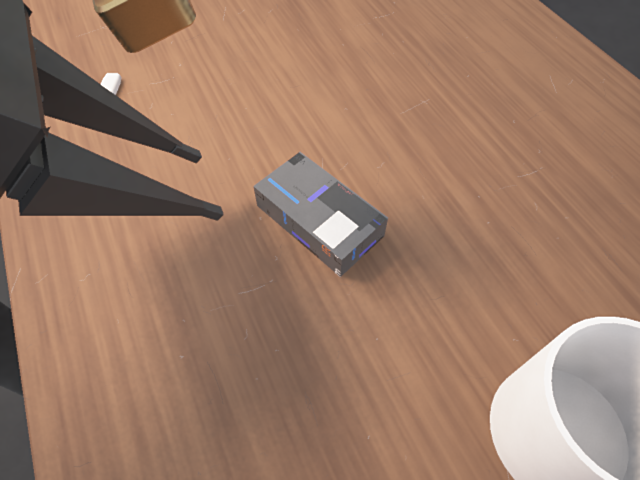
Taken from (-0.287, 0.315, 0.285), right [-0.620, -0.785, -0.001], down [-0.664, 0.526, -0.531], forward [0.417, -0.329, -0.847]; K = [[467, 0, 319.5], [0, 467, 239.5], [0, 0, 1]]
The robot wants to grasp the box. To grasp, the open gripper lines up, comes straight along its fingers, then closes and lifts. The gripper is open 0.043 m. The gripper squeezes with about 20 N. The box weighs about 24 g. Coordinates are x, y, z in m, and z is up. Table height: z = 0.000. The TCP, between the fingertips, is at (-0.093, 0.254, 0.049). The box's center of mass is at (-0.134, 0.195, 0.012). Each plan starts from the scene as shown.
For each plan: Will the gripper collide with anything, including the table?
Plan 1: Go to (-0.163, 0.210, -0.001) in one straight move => Yes.
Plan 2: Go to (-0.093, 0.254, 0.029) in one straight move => No.
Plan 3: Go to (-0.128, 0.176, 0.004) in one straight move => Yes.
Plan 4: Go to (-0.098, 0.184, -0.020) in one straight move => Yes.
